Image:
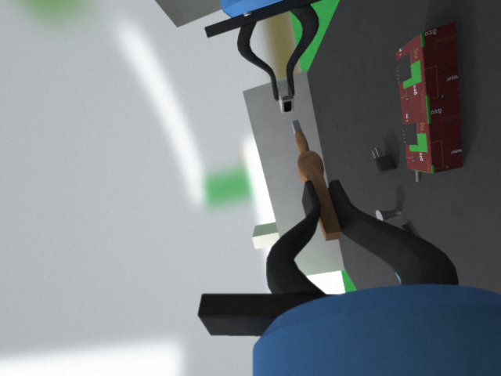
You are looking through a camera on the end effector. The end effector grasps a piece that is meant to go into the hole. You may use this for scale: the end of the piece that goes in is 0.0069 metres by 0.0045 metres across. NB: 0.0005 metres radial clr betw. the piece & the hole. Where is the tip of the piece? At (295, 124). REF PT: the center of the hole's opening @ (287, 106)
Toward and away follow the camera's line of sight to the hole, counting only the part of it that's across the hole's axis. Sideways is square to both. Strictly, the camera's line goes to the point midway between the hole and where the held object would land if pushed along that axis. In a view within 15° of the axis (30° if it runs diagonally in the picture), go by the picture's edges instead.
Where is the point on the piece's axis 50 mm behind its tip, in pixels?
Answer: (312, 176)
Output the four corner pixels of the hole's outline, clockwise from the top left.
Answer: (284, 102), (291, 101), (291, 110), (284, 112)
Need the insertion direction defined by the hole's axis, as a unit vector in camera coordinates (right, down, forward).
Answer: [-0.03, -0.79, 0.61]
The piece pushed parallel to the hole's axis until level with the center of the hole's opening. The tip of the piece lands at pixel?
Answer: (290, 109)
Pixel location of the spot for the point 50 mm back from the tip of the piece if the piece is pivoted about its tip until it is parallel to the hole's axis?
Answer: (311, 177)
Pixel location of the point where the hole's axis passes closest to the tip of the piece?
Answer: (292, 121)
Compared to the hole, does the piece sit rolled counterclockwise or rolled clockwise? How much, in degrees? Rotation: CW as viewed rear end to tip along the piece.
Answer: Hard to tell from this view: probably between 16° clockwise and 13° counterclockwise. I'd look again from closer, or from another side.
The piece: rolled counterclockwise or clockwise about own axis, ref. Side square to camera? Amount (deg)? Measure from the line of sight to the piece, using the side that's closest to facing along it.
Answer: Hard to tell from this view: probably between 23° clockwise and 6° counterclockwise. I'd look again from closer, or from another side.
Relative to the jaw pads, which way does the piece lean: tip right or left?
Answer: left
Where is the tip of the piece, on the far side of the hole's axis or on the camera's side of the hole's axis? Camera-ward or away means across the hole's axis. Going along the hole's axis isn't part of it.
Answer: far side
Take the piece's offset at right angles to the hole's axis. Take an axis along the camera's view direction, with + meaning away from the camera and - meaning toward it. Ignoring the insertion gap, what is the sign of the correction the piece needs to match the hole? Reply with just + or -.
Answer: -
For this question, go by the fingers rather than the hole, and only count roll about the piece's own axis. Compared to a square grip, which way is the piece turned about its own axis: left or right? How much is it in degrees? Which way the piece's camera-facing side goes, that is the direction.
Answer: Hard to tell from this view: probably between 21° left and 9° right. A closer look or another angle would help.
